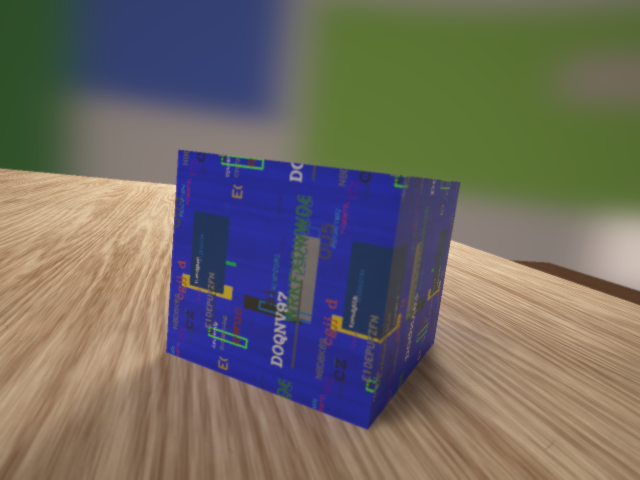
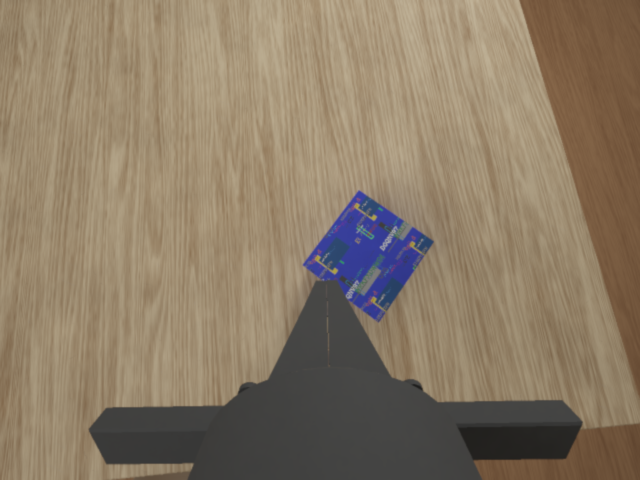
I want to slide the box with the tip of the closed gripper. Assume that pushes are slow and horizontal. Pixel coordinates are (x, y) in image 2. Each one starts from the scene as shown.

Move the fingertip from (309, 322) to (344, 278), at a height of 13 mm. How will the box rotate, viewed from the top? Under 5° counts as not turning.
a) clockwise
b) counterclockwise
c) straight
c

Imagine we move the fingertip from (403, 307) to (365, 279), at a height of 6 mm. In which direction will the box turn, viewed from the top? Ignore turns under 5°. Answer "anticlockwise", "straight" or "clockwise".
clockwise

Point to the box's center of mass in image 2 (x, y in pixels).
(362, 257)

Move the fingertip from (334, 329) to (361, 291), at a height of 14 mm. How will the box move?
It slides, and turns counterclockwise by about 10° (seen from above).

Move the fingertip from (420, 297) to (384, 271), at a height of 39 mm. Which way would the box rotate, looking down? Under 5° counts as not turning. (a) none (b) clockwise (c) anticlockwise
a

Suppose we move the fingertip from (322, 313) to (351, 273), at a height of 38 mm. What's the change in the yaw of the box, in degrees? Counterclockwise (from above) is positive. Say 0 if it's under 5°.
0

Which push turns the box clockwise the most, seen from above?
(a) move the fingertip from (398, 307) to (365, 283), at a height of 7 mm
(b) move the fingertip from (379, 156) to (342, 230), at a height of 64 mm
(a)

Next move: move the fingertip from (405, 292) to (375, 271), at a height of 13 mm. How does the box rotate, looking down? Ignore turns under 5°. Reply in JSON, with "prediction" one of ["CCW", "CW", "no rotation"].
{"prediction": "no rotation"}
